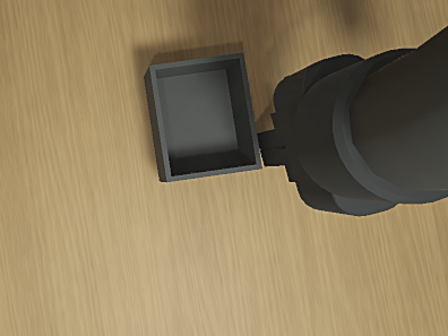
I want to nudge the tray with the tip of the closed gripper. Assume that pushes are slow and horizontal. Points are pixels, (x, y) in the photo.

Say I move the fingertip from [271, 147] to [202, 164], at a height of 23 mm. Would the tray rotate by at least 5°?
Yes.
